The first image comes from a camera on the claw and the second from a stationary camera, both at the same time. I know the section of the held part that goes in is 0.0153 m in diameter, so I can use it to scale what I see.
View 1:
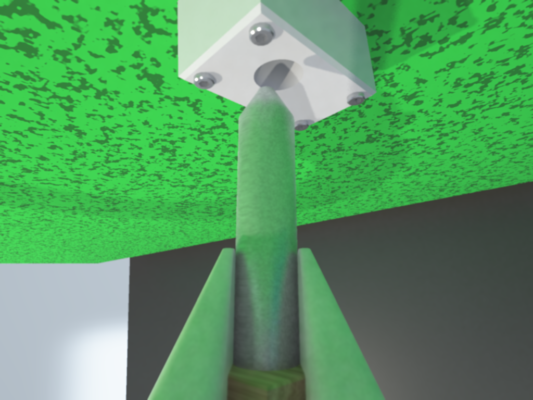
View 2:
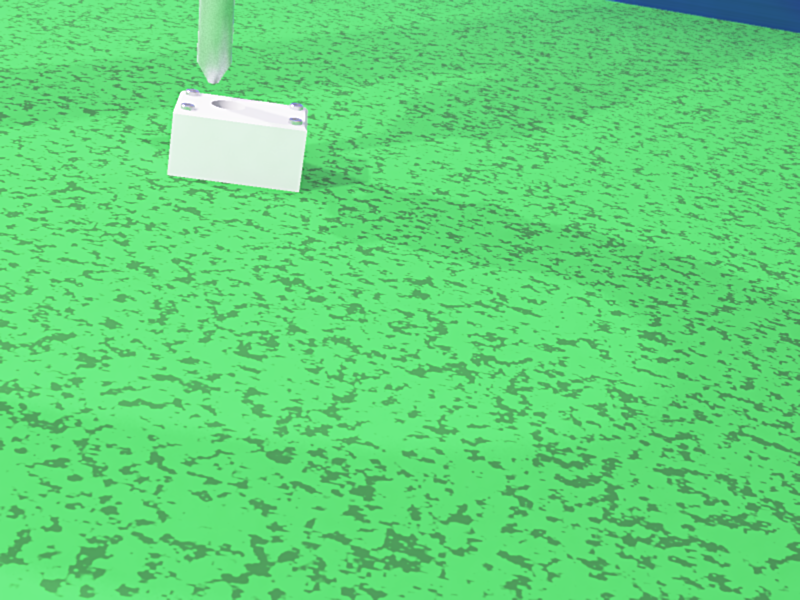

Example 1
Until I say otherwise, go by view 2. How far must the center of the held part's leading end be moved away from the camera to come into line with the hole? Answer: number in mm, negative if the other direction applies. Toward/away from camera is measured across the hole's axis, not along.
-1.7

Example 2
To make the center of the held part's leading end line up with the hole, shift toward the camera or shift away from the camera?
Toward

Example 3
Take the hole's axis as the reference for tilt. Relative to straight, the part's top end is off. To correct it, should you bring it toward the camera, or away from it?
away

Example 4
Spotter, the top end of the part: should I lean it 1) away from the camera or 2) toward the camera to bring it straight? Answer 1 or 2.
1

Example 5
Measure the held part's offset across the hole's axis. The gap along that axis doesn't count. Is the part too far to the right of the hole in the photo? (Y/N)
N

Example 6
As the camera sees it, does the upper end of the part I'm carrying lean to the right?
No

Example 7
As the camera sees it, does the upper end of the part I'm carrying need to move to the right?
Yes
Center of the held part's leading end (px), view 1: (266, 91)
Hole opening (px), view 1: (278, 76)
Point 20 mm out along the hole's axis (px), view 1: (284, 135)
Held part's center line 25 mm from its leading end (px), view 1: (266, 174)
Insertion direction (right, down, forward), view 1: [-0.08, -0.97, 0.25]
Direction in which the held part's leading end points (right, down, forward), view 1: [0.00, -0.97, 0.25]
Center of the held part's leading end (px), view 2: (213, 81)
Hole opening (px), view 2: (228, 105)
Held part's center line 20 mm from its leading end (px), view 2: (215, 38)
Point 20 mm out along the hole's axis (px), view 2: (233, 61)
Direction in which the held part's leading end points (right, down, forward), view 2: [-0.10, 0.90, 0.42]
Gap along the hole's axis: 9.1 mm
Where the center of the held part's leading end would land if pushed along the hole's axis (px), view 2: (211, 101)
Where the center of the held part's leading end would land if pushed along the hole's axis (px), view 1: (264, 63)

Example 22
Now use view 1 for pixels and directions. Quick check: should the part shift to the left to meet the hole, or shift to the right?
It should shift to the right.
